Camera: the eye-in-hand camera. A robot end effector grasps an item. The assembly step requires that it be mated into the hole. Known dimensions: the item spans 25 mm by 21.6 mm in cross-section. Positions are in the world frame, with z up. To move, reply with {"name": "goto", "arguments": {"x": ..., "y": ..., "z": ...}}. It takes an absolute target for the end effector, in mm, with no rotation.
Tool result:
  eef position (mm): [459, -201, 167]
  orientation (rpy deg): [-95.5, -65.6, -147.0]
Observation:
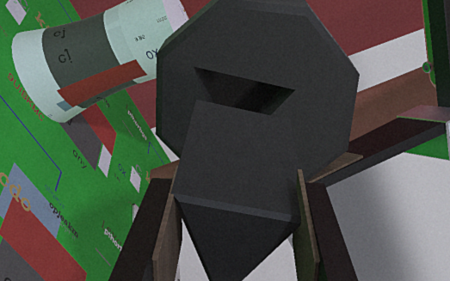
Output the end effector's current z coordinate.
167

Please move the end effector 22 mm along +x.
{"name": "goto", "arguments": {"x": 481, "y": -201, "z": 167}}
